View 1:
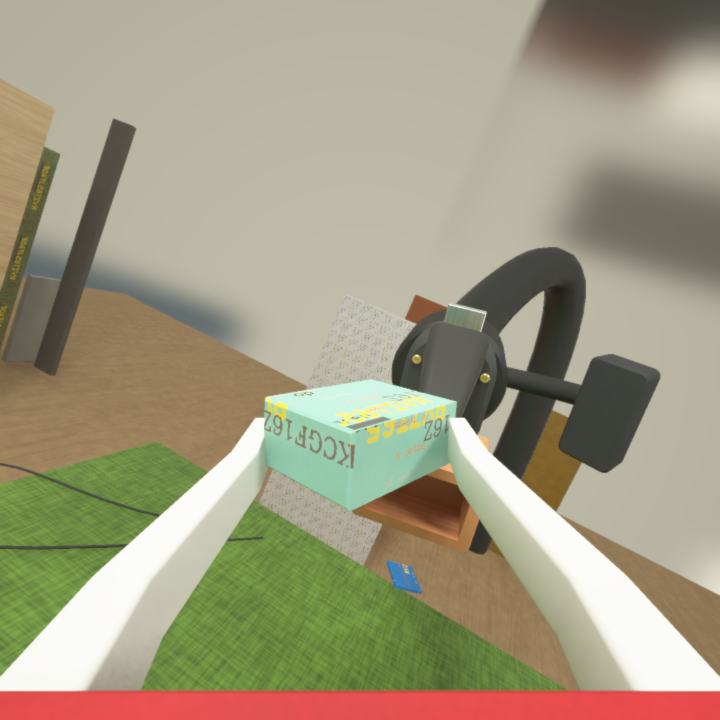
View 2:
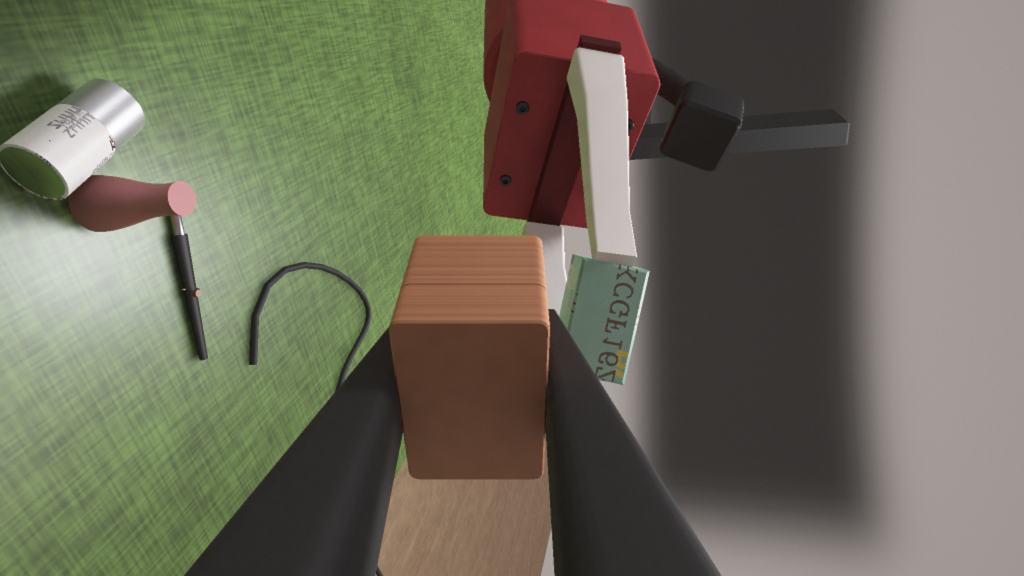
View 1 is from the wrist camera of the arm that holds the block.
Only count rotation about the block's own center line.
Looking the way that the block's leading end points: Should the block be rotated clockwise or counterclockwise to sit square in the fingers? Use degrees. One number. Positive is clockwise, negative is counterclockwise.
-5.6

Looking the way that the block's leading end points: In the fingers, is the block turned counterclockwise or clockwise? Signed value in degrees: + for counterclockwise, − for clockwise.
-5.6

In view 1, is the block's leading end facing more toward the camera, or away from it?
away

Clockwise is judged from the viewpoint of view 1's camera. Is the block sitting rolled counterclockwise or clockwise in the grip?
clockwise
